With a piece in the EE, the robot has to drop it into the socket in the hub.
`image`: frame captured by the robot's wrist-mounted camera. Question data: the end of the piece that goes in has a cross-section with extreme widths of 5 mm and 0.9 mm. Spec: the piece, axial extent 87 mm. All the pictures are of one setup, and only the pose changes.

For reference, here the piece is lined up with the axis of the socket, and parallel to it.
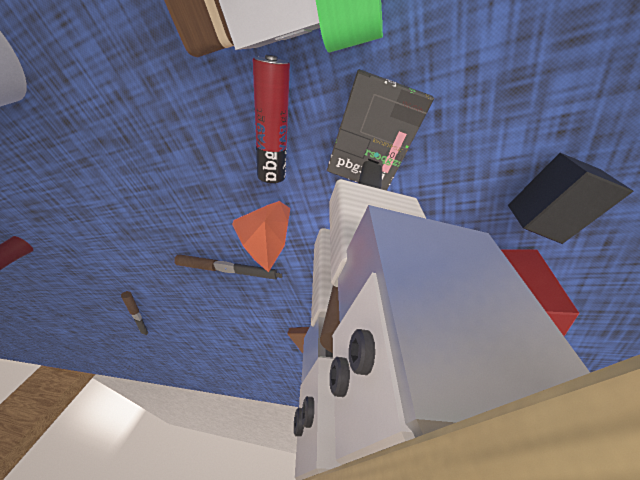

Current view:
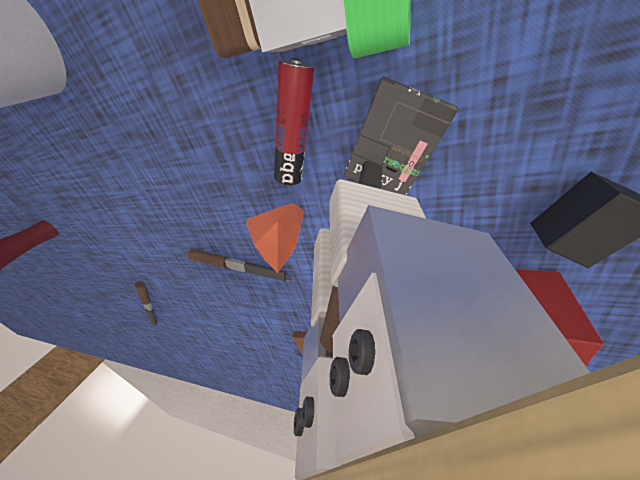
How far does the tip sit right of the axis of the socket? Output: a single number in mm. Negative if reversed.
-8.6
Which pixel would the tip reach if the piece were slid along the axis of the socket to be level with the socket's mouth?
(373, 163)
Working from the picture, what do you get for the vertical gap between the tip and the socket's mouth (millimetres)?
0.3 mm

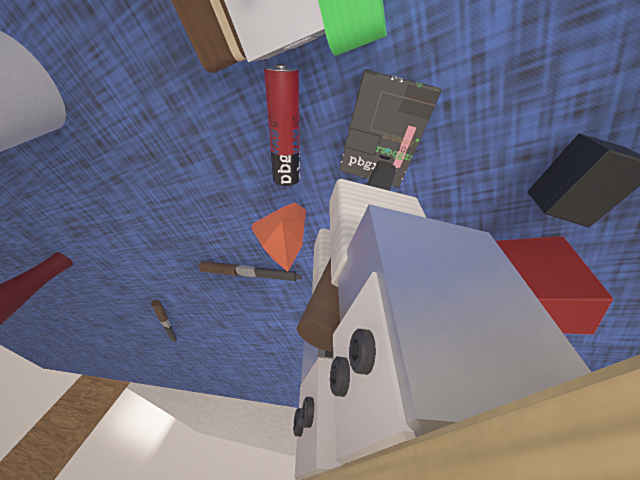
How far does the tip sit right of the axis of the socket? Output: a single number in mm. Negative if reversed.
1.6
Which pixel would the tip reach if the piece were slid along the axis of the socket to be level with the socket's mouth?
(388, 157)
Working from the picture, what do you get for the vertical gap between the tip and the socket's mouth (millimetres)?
6.3 mm

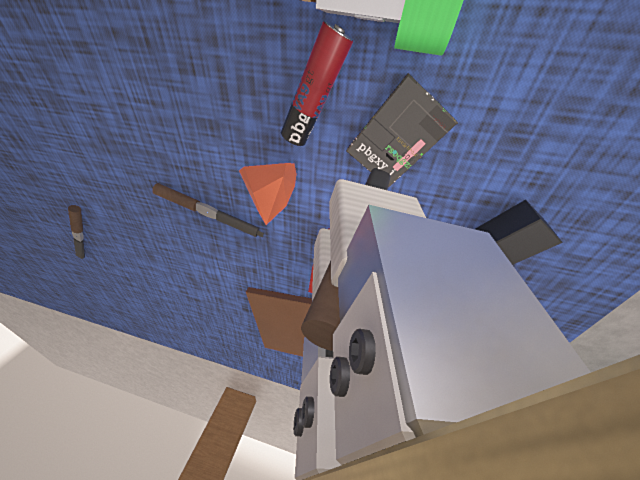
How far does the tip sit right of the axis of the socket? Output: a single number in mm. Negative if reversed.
-2.5
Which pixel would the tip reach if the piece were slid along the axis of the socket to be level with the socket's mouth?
(384, 156)
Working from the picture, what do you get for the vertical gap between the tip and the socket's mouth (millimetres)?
19.7 mm
